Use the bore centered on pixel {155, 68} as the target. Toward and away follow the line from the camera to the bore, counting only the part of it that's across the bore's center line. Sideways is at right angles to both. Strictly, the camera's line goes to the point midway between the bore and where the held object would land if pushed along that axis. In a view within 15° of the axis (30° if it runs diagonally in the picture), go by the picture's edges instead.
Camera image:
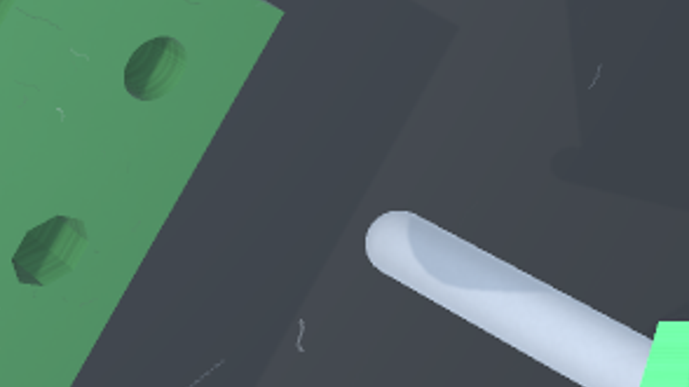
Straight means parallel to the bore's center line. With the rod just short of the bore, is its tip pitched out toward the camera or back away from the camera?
Back away from the camera
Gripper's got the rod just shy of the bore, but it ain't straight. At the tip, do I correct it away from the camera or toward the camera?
Toward
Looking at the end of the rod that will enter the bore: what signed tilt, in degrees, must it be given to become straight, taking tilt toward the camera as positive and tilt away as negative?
3.7°
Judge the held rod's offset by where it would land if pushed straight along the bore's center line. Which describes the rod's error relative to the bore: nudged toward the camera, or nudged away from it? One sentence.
It's nudged away from the camera.
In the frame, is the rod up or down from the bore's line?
It's down from the line in the frame.
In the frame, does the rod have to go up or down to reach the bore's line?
It has to go up in the frame.
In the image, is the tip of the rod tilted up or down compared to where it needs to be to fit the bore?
down
